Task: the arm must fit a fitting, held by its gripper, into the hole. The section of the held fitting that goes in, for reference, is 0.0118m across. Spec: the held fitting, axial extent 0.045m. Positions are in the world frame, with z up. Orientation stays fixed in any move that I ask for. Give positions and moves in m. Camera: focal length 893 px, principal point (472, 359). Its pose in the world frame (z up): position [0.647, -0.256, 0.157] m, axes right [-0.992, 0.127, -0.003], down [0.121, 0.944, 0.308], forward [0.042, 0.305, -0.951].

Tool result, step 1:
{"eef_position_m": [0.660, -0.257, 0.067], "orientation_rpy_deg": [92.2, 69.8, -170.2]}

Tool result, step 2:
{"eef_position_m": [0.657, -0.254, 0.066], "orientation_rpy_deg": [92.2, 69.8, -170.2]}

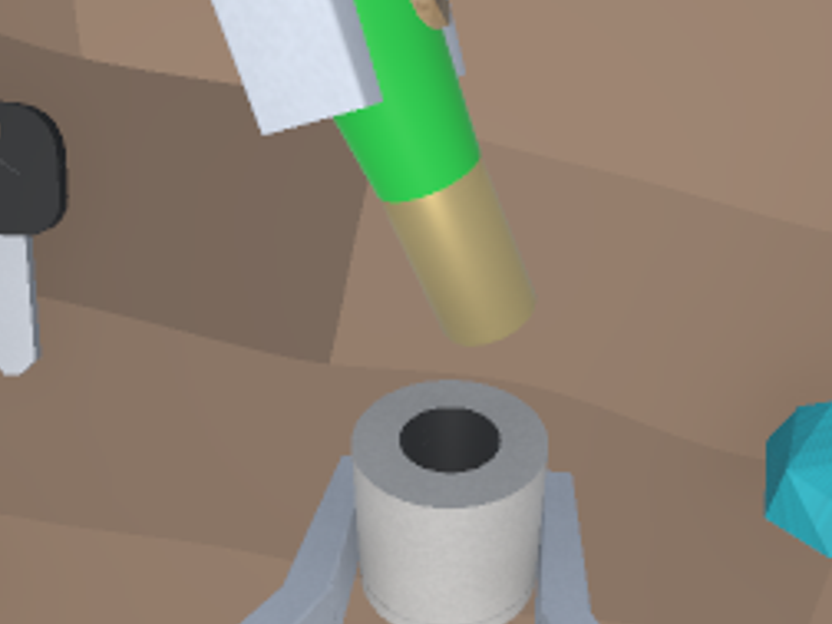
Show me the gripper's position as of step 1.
[0.660, -0.257, 0.067]

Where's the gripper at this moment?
[0.657, -0.254, 0.066]
